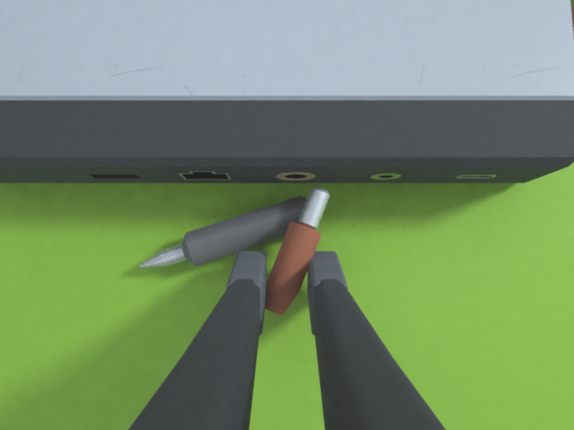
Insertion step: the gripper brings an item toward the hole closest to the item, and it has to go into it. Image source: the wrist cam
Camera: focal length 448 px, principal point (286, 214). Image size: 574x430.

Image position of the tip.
(321, 189)
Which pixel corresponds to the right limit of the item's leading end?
(328, 191)
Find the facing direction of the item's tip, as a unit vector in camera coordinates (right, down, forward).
[0.37, -0.93, 0.05]
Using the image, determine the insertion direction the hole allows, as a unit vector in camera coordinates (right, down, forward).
[0.00, -0.99, 0.12]
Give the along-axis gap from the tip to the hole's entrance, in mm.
4 mm
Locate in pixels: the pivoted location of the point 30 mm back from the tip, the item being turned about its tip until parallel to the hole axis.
(322, 303)
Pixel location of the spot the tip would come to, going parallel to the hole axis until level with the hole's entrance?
(321, 175)
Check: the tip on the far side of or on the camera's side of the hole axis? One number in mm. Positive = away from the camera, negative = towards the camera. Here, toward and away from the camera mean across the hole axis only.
-1
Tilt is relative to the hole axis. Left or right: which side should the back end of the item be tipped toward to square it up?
Right
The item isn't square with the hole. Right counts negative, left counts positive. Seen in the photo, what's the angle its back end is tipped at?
22°
